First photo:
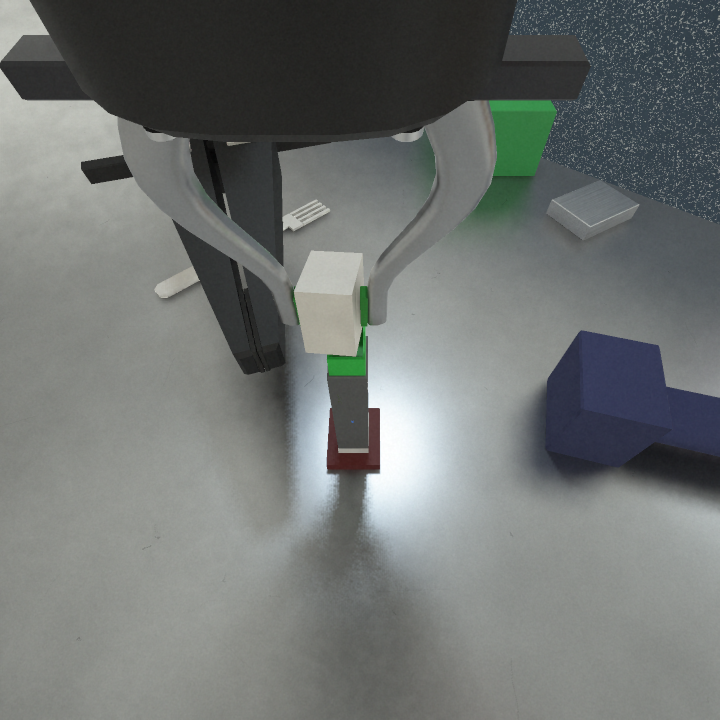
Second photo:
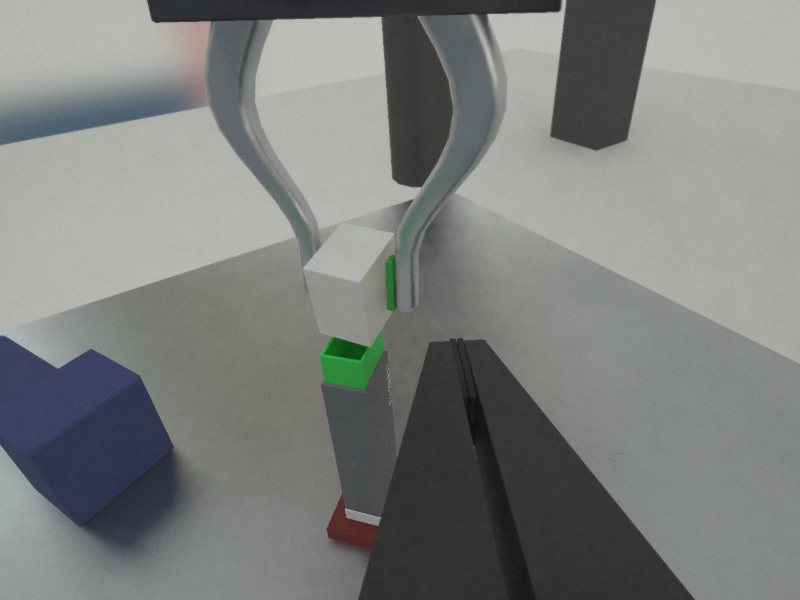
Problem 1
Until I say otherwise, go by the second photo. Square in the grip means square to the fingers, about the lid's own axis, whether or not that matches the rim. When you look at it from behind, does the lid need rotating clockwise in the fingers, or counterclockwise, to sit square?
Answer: counterclockwise

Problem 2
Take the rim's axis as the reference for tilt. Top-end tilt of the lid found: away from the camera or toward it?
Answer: The top end is tilted 8.4° toward the camera.

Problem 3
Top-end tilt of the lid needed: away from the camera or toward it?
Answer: The top end needs tilting 8.4° away from the camera.

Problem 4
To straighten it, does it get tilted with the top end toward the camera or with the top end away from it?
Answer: Top away

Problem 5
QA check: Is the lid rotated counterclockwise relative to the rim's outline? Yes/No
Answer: No

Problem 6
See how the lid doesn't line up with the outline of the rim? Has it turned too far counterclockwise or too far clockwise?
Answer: clockwise

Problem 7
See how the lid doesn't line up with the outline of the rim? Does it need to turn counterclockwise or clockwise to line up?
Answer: counterclockwise

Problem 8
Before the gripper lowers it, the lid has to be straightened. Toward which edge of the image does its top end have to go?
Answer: Right

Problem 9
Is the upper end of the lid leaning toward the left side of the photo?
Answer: Yes

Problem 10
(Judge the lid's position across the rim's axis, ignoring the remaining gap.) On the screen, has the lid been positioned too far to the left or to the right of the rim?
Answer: It has been positioned too far to the right.

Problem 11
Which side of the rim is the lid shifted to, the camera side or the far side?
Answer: The far side, 1.7 mm.
